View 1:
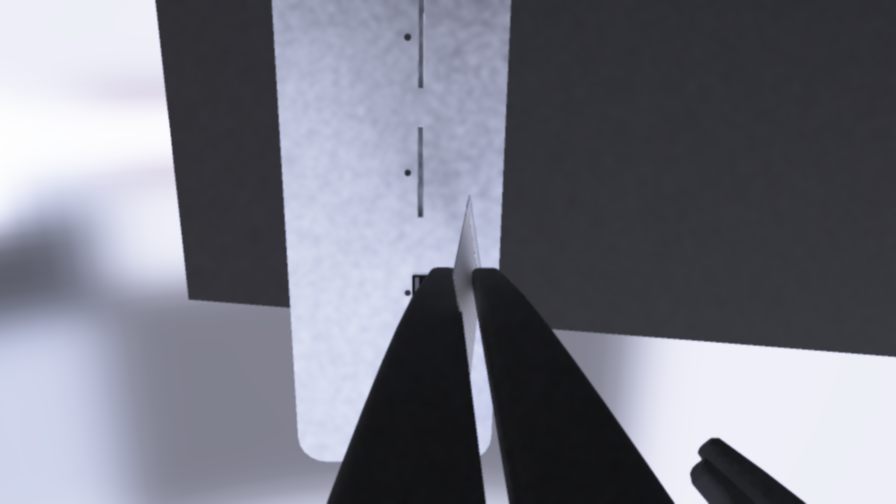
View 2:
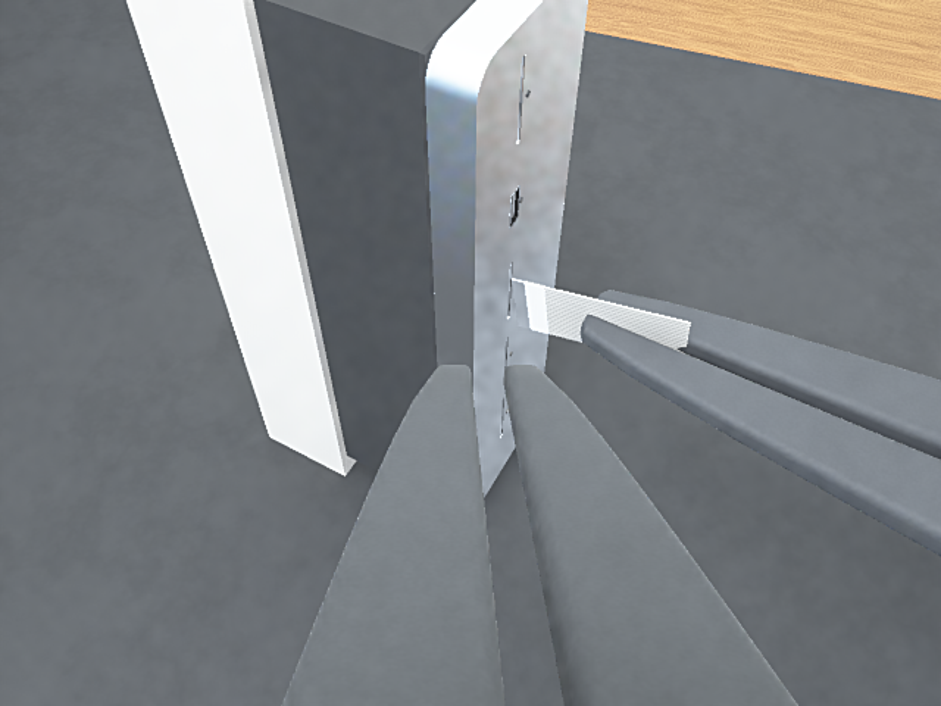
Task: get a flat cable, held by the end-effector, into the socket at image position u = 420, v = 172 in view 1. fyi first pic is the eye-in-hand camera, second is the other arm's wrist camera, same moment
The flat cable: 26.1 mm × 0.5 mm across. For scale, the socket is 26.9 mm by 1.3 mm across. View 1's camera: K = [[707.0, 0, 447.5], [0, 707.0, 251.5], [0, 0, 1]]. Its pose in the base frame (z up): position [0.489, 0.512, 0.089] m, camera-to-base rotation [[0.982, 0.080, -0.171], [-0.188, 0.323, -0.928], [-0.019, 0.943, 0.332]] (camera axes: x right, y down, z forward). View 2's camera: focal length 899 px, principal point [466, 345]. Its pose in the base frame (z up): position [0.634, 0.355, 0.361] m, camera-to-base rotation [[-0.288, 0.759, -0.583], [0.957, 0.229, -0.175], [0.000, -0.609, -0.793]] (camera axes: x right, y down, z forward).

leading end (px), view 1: [475, 237]
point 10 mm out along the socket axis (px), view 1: [420, 180]
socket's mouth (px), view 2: [509, 291]
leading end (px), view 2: [515, 303]
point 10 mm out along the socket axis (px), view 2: [536, 303]
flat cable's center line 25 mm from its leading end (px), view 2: [595, 323]
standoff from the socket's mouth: 9.7 mm
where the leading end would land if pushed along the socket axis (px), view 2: [487, 291]
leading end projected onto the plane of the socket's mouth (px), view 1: [473, 227]
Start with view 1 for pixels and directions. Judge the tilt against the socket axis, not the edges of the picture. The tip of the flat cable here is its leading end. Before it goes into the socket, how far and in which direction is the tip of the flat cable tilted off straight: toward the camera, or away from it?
3° toward the camera
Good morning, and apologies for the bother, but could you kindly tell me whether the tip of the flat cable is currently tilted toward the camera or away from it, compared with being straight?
Toward
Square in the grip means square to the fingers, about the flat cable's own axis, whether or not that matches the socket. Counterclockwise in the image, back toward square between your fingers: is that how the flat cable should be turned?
No
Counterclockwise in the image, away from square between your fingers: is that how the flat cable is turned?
Yes
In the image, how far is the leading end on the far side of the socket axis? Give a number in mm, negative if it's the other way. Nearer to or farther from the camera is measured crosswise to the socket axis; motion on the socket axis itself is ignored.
18.5
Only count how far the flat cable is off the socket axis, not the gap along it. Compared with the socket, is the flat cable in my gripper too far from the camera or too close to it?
It's too far from the camera.
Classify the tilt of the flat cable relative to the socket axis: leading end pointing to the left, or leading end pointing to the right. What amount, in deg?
8 degrees right
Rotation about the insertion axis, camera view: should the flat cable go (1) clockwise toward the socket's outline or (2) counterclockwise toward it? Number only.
1
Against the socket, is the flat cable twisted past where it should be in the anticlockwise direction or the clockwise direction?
anticlockwise
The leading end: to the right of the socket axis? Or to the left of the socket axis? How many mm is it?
14.0 mm right
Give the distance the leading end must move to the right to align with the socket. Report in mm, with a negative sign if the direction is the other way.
-14.0
